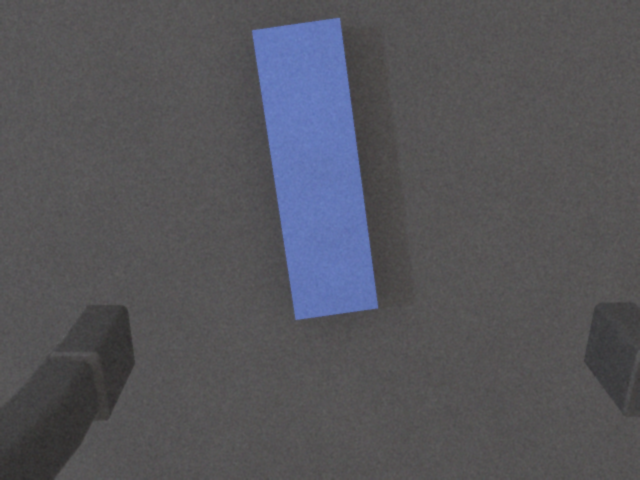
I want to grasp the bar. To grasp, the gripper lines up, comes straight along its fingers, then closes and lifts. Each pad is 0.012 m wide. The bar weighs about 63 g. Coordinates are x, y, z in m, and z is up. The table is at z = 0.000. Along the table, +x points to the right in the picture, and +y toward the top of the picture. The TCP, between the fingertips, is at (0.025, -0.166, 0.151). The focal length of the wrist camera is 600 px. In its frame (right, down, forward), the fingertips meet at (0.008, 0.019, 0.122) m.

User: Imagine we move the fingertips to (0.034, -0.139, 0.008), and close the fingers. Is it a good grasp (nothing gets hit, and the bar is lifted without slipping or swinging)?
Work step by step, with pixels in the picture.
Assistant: Open fingertips: (248, 180) and (462, 180)
Their height above the table: 0.008 m
Way in: clear.
The fingers overlap it by 0.010 m from their tips.
Width at the pads: 0.036 m
Once gripped, the pads press on it about 5° from head-on.
Weight: about 63 g
Center of mass: (316, 173)
The pads can hold that.
Answer: Yes

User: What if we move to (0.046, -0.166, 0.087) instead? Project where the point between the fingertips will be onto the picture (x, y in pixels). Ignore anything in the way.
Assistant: (412, 275)

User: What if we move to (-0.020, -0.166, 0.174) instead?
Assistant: (101, 374)

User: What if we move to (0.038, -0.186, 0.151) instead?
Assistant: (423, 425)

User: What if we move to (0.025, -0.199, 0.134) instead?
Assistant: (354, 445)

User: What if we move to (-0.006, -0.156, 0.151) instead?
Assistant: (210, 287)

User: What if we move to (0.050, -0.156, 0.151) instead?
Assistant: (489, 285)

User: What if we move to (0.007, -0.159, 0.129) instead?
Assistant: (280, 277)

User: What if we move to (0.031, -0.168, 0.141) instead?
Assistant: (383, 327)
